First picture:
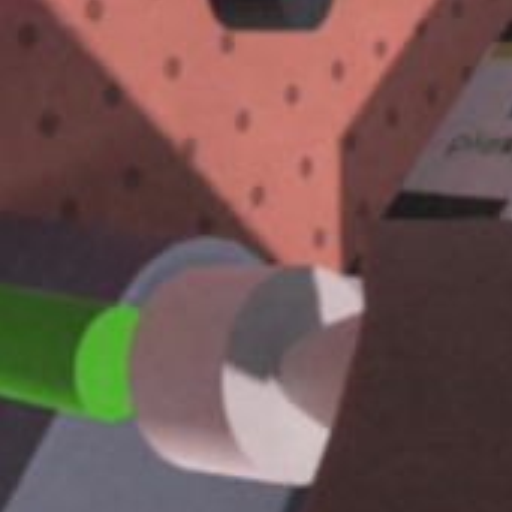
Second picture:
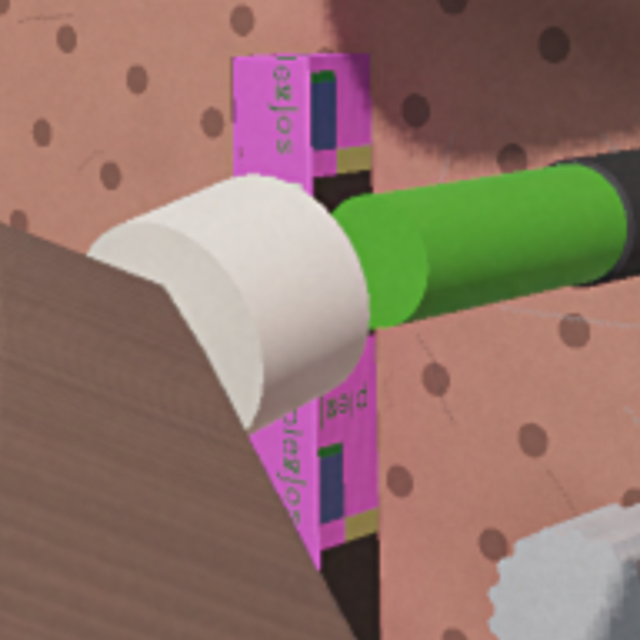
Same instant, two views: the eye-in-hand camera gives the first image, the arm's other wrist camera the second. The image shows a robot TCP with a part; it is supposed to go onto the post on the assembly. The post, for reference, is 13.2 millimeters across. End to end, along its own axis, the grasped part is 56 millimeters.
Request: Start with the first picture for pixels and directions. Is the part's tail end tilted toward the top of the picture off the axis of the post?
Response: Yes
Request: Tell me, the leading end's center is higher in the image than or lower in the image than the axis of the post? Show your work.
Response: Leading end at (205, 366), post at (117, 363)
Gap along the axis ≈ 13.2 mm
Pushed straight on, it lands at (120, 349)
Its miss has a component of 14.3 px toward the top of the picture
Scale that way ≈ 8.82 px/mm
Offset = 14.3 / 8.82 = 1.6 mm
=> Higher
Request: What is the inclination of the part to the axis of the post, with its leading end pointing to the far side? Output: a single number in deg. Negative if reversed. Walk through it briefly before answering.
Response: If it were straight, the part would be seen about 49° from end-on
It's seen about 40° from end-on
Its tail end leans 49 - 40 = 9° to the near side, so its leading end points to the far side
=> 9
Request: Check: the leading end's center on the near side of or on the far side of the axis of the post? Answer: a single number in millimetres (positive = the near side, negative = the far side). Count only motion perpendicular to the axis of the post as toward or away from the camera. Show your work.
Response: The first picture: leading end at (205, 366), post at (117, 363)
The second picture: leading end at (274, 286), post at (371, 262)
Let g be the gap along the axis, d the offset away from the first picture's camera, and s the offset downward in the first picture
s ≈ -1.6 mm
In the first picture it looks 9.4 mm out along the axis: 0.71 g + 0.7 d = 9.4
In the second picture it looks 0.5 mm across the axis (down is positive): -0.94 d - 0.34 s = 0.5
Solving: g = 13.2 mm, d = 0.0 mm
=> 0.0
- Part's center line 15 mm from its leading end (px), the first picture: (299, 373)
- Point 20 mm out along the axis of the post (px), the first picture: (249, 391)
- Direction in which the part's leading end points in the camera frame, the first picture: [-0.65, 0.08, 0.75]
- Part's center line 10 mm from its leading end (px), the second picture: (206, 319)
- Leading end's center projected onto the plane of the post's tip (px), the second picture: (360, 270)
